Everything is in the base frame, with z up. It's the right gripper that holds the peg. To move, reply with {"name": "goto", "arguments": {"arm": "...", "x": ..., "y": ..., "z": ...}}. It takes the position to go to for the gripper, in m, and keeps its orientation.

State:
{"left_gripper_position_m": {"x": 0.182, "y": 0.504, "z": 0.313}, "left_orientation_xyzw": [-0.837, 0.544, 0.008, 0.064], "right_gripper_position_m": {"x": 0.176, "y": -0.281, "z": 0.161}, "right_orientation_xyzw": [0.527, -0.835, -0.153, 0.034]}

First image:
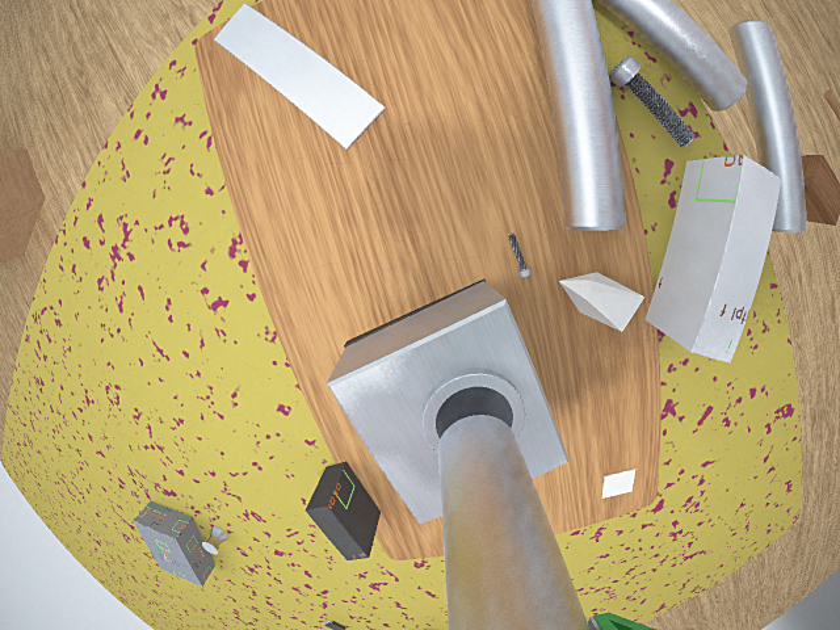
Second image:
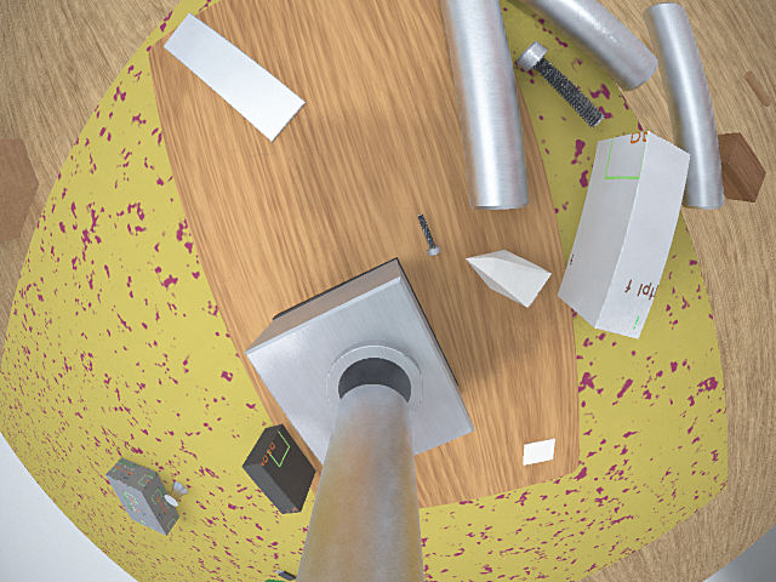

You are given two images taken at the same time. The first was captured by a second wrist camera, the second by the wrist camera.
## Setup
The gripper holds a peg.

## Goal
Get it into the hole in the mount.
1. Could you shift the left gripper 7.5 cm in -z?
{"name": "goto", "arguments": {"arm": "left", "x": 0.182, "y": 0.504, "z": 0.238}}
